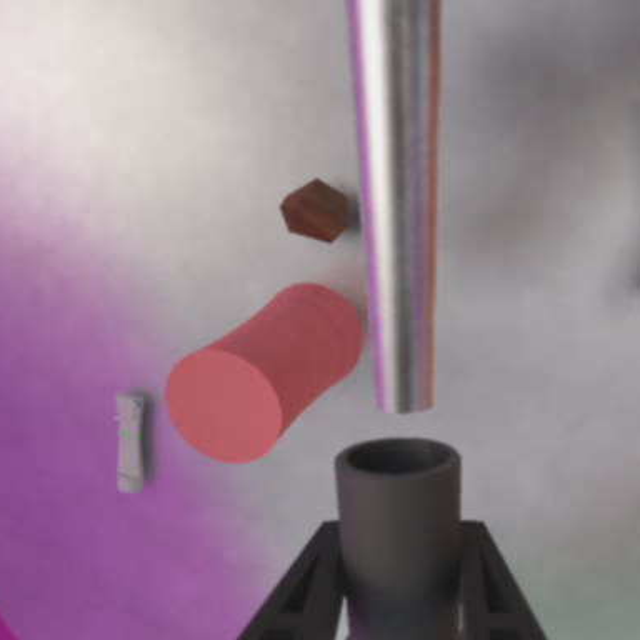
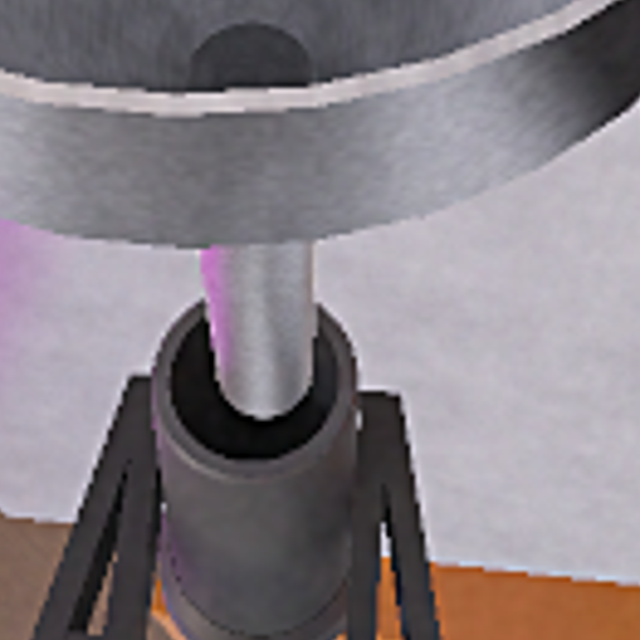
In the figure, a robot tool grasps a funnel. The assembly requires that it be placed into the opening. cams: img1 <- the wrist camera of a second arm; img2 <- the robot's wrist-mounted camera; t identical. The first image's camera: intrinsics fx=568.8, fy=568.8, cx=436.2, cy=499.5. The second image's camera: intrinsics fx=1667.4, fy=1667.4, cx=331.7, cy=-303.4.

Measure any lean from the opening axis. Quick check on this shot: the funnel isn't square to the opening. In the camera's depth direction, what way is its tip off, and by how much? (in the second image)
Away from the camera, 5°

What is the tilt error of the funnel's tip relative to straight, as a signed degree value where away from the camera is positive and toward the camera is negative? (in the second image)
+5°

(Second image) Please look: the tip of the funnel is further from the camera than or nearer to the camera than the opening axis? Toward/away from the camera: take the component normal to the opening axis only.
Nearer

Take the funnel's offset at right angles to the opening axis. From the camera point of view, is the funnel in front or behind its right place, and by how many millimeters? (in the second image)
In front, 4 mm
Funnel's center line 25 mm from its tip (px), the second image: (257,230)
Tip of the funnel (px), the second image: (264,368)
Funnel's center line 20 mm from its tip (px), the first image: (400,239)
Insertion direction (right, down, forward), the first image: [0.01, 0.91, 0.41]

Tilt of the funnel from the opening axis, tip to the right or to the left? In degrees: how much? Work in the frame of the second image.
0°
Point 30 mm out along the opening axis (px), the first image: (389,228)
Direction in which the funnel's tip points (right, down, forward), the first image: [0.00, 0.87, 0.49]
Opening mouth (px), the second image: (254,377)
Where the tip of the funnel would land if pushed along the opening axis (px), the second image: (266,418)
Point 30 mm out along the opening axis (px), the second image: (245,186)
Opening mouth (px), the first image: (398,455)
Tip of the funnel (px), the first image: (405,403)
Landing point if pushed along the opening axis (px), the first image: (406,464)
